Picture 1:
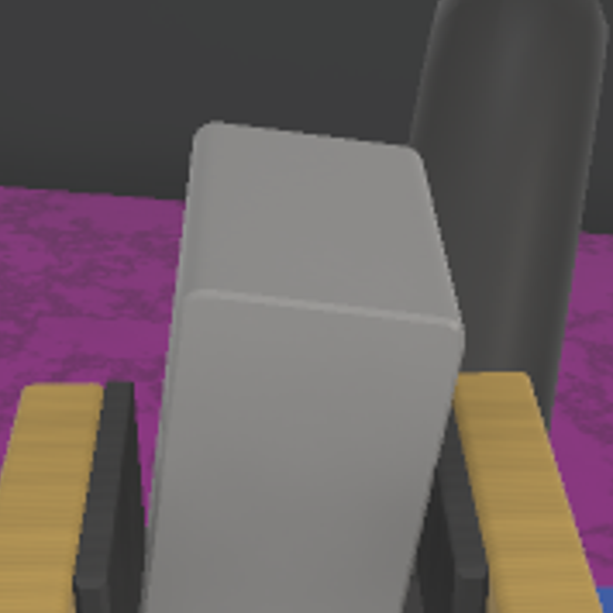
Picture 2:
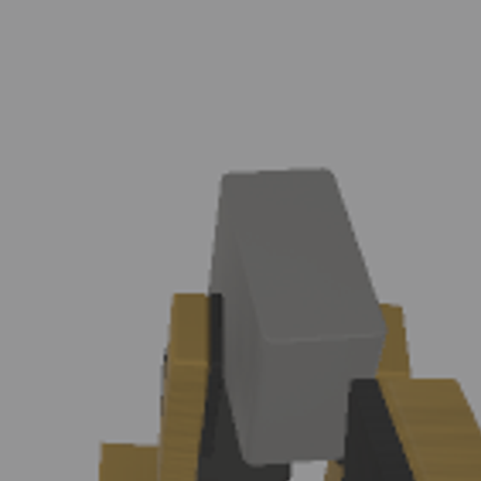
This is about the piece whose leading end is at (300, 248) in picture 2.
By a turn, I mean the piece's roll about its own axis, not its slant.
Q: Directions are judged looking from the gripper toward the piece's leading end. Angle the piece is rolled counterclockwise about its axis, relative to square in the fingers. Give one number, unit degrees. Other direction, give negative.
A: -9.3
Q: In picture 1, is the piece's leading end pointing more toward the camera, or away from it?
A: Away
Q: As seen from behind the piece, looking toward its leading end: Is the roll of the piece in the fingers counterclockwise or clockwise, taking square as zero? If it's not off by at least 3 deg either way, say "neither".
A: Clockwise
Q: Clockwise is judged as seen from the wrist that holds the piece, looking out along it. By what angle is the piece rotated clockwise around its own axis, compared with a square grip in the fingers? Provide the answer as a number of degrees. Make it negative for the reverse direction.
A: 9.3
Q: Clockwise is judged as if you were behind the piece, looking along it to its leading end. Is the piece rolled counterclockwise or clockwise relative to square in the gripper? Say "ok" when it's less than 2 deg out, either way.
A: Clockwise
